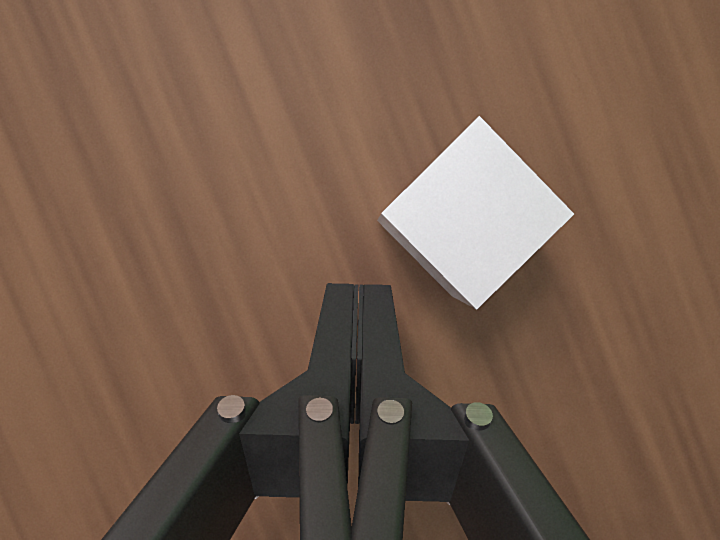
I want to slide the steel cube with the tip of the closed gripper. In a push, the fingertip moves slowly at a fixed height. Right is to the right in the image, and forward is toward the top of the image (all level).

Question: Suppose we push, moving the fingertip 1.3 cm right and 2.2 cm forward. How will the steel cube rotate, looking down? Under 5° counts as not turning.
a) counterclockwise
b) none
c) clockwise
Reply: c

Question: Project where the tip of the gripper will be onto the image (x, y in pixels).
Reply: (411, 229)

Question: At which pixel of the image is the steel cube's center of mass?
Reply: (463, 217)
